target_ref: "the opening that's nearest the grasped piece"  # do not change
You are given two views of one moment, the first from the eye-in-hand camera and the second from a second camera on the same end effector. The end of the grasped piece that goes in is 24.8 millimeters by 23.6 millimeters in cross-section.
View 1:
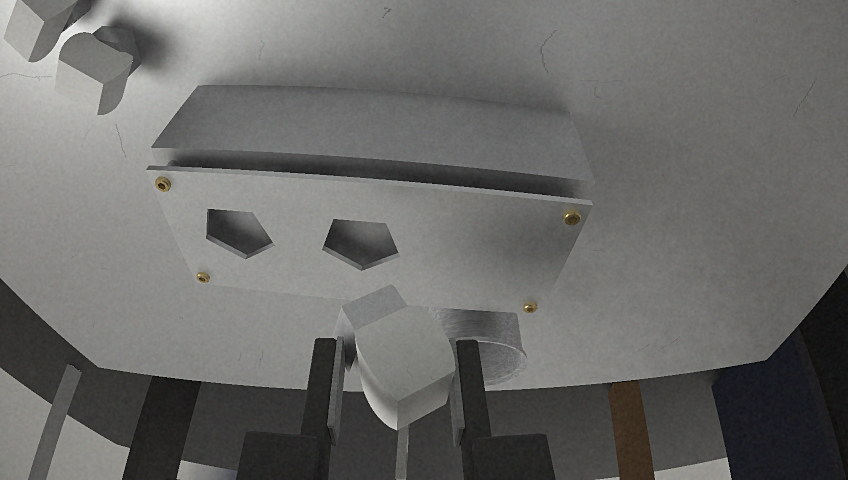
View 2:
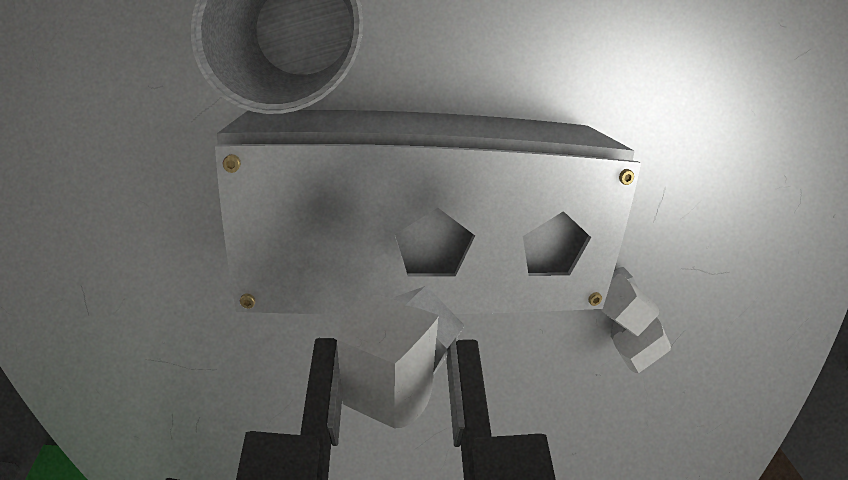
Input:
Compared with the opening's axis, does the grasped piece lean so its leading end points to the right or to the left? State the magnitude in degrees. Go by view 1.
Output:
left, 34 degrees

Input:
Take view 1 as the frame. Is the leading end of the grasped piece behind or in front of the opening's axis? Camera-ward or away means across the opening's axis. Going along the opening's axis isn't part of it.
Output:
in front
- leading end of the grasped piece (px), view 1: (367, 315)
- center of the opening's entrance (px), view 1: (360, 244)
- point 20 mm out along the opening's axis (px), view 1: (352, 293)
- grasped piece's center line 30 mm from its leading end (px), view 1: (423, 401)
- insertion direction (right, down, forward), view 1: [0.05, -0.74, 0.67]
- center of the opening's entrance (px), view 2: (434, 247)
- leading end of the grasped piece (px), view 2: (424, 322)
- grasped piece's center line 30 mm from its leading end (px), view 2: (367, 385)
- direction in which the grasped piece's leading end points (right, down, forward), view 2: [0.47, -0.37, 0.80]
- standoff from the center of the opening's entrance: 32.2 mm
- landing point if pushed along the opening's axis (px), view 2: (414, 266)
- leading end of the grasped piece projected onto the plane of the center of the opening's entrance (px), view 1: (379, 231)

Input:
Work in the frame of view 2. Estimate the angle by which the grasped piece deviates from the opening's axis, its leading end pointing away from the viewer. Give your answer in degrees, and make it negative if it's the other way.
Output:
9

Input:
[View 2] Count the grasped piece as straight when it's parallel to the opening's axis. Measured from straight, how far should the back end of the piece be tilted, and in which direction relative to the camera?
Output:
9°, away from the camera
